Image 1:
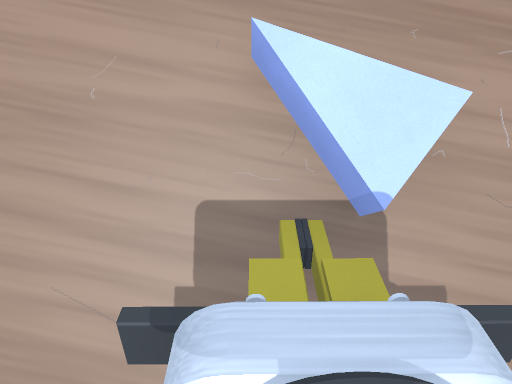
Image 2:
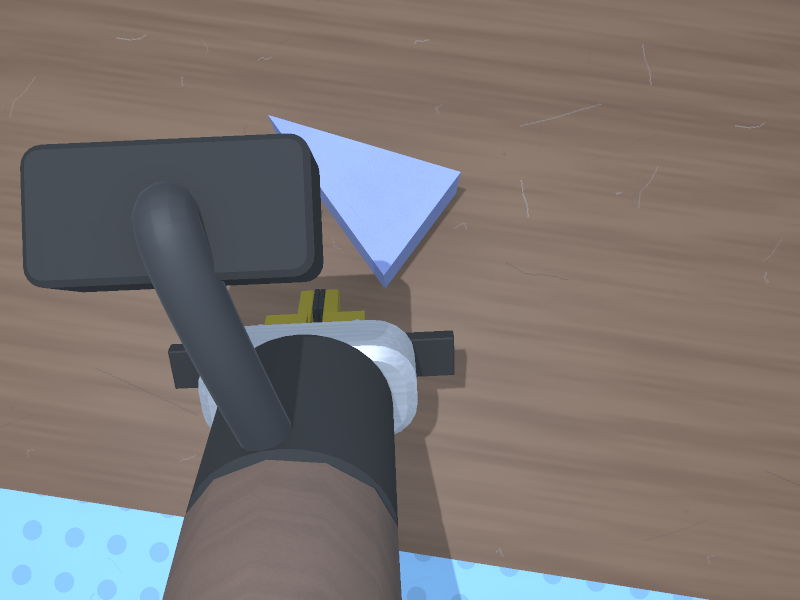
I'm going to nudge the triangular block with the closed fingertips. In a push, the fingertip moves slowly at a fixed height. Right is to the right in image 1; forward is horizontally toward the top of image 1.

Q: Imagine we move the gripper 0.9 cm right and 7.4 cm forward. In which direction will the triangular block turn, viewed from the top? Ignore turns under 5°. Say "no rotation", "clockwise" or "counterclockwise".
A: clockwise

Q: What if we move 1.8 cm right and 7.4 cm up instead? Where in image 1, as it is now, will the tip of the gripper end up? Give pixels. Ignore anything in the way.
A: (452, 212)

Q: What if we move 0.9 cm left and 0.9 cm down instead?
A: (274, 230)

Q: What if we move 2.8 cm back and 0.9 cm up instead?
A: (304, 310)

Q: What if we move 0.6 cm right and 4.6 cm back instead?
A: (319, 358)
